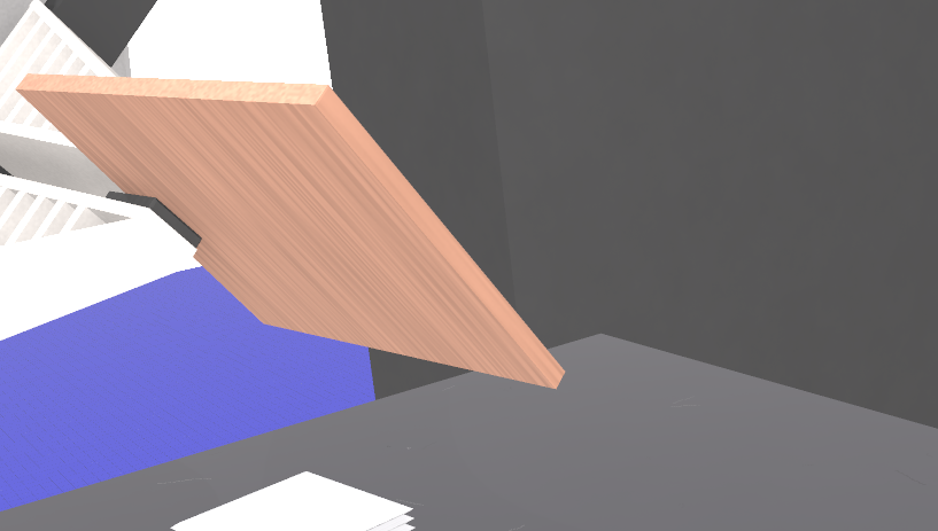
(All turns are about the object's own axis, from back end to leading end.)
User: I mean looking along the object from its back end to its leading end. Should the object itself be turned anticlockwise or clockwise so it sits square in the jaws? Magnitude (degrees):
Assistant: clockwise, 3 deg
